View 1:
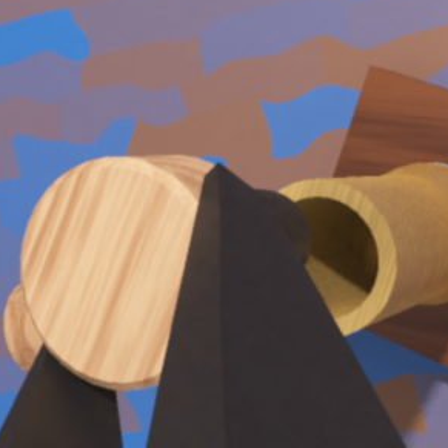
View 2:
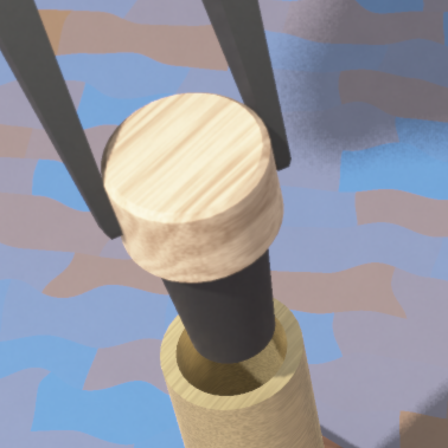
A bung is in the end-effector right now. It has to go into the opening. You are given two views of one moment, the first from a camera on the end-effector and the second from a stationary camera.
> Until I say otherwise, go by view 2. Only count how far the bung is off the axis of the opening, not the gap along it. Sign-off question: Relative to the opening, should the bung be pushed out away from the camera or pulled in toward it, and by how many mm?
Out away from the camera, 4.8 mm
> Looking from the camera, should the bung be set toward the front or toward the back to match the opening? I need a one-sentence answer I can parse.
It should be set toward the back.
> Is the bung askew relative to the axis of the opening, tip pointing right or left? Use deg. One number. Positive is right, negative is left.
1
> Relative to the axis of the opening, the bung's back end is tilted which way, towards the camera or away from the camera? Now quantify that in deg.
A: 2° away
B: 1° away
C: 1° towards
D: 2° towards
A
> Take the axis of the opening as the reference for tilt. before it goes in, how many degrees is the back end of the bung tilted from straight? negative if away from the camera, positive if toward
-2°
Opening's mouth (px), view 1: (319, 257)
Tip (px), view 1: (265, 238)
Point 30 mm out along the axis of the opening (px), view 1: (234, 277)
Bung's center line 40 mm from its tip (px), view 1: (129, 269)
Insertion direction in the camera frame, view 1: [0.49, 0.07, 0.87]
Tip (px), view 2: (232, 328)
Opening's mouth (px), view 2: (231, 348)
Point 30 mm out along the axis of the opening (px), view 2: (205, 241)
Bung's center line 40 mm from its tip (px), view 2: (188, 167)
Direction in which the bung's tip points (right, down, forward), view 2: [0.06, 0.64, 0.76]
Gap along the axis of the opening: 12.6 mm
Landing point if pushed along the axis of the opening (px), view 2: (243, 370)
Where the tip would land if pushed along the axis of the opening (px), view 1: (298, 232)
